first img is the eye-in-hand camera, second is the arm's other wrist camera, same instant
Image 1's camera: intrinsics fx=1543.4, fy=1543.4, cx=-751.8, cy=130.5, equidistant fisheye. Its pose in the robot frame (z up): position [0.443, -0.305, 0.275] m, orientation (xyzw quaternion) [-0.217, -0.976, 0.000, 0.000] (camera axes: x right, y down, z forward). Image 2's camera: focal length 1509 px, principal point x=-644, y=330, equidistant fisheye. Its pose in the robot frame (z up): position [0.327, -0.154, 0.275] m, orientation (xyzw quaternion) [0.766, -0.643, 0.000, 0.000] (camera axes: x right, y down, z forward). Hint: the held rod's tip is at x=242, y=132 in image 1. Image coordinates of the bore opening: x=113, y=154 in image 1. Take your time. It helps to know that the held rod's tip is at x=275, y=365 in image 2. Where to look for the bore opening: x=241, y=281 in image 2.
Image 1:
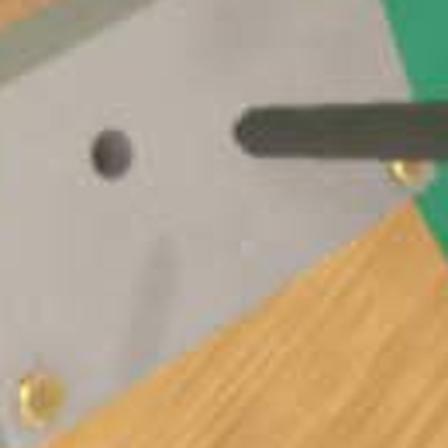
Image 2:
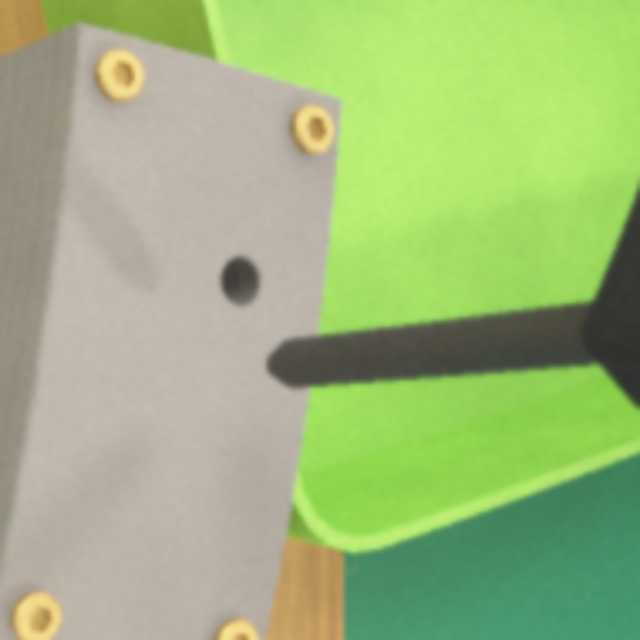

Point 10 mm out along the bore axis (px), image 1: x=157, y=155
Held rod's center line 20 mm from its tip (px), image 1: x=337, y=131
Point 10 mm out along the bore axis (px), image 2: x=285, y=278
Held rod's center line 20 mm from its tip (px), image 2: x=387, y=354
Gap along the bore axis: 13.1 mm
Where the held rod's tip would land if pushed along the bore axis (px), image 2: x=217, y=362
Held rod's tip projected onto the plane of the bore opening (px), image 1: x=181, y=131

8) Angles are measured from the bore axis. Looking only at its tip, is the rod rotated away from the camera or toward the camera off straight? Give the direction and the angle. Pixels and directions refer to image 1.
Away from the camera, 5.3°

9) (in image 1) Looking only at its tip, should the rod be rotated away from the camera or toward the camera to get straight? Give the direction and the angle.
Toward the camera, 5.3°

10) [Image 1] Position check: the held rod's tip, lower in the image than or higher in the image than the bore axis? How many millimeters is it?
2.8 mm higher

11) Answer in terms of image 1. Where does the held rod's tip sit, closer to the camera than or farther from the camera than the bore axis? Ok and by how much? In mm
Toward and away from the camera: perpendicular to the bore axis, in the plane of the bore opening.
10.2 mm farther

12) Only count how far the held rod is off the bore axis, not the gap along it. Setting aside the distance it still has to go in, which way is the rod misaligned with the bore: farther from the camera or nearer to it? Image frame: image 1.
Farther

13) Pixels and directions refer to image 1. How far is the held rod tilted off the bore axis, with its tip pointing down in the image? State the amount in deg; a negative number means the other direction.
0.0

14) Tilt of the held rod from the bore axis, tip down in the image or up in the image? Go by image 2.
Down

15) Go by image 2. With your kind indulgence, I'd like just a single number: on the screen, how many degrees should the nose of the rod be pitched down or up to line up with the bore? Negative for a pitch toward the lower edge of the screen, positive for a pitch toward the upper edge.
+4.3°

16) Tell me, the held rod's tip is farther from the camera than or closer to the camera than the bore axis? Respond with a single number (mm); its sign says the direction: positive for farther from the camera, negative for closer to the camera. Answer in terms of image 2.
-3.8

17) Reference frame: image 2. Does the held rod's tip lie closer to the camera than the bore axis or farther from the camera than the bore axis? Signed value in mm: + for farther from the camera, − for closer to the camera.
-3.8
